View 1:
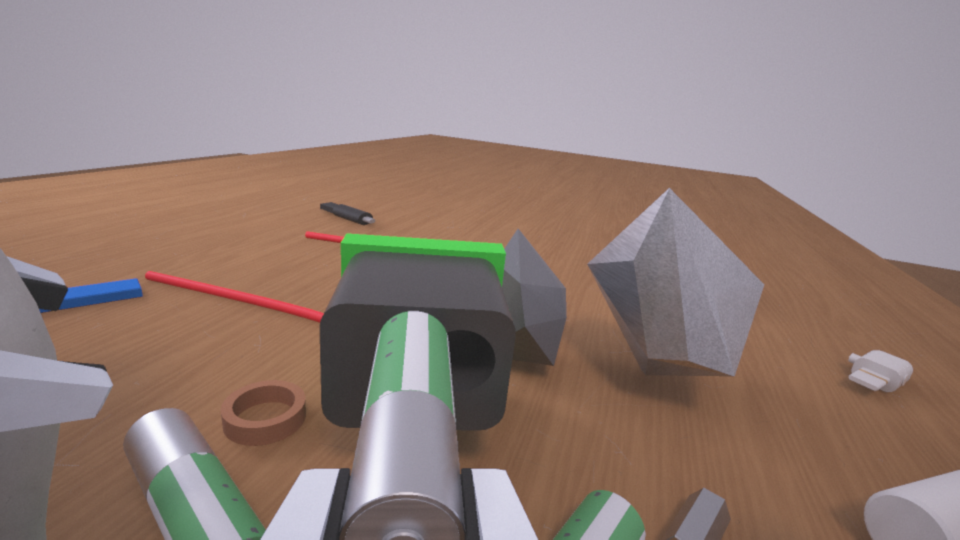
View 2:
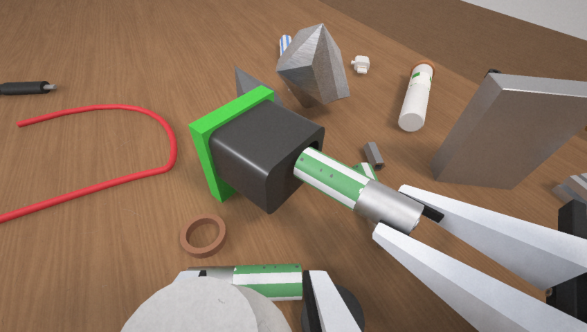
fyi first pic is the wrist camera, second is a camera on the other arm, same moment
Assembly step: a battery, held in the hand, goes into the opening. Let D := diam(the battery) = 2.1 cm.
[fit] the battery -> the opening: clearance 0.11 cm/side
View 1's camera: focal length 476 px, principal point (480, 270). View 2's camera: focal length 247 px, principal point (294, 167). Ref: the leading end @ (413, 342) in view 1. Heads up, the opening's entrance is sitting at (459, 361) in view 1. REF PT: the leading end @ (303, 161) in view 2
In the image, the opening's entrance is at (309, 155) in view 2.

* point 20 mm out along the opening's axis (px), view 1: (463, 399)
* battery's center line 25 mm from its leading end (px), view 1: (410, 389)
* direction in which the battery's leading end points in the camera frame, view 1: [-0.11, -0.33, 0.94]
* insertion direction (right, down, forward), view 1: [-0.09, -0.36, 0.93]
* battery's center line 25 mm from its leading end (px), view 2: (337, 181)
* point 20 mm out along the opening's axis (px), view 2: (333, 169)
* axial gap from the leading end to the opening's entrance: 5.4 mm
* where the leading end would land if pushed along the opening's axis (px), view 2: (296, 157)
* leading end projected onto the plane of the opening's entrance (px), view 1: (414, 333)
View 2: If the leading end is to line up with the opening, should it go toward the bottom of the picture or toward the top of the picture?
up
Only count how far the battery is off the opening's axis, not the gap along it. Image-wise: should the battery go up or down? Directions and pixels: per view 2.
Up
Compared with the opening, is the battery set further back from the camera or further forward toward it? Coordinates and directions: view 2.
Further forward
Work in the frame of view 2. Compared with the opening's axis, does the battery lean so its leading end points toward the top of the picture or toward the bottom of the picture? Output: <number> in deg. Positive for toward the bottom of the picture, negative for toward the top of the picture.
2
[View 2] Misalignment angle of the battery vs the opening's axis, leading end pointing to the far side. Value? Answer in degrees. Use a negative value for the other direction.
1
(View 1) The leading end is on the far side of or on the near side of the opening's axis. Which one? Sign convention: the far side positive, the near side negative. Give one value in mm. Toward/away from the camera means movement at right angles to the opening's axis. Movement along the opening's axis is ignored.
-10.6
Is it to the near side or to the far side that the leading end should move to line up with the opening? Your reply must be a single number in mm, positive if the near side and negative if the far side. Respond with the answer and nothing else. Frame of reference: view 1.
-10.6
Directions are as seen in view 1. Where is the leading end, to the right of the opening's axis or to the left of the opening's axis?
left
